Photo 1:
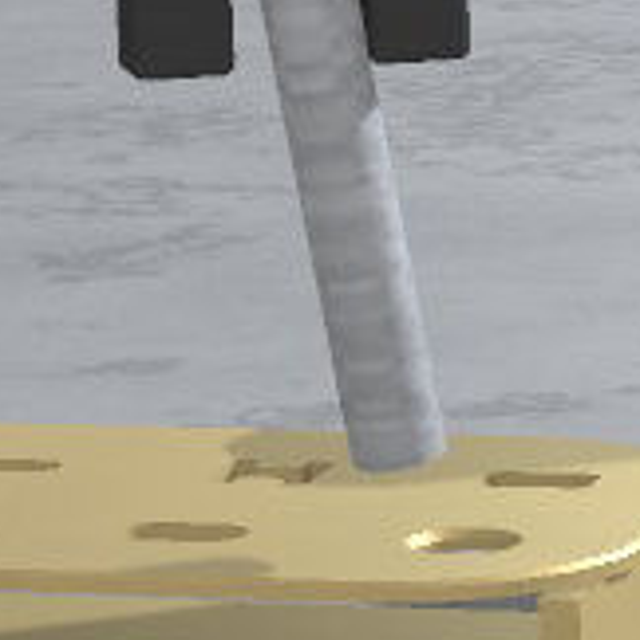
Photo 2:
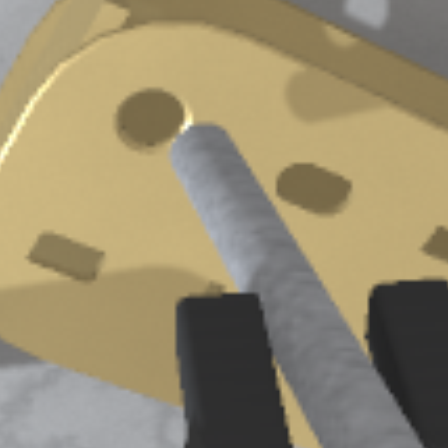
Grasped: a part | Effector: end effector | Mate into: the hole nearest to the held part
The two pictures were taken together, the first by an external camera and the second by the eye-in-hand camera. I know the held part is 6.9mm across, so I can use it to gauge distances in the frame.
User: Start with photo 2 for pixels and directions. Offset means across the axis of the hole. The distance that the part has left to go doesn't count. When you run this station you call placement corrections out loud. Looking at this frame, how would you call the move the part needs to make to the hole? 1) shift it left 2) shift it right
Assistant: 1
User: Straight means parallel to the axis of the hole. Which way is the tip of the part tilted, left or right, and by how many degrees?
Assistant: Left, 10 degrees
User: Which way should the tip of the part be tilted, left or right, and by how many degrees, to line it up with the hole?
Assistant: Right, 10 degrees
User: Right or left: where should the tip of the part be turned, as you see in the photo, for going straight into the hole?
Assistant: right
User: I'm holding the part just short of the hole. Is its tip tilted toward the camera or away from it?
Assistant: Away from the camera.
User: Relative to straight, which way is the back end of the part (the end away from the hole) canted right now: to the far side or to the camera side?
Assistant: Camera side
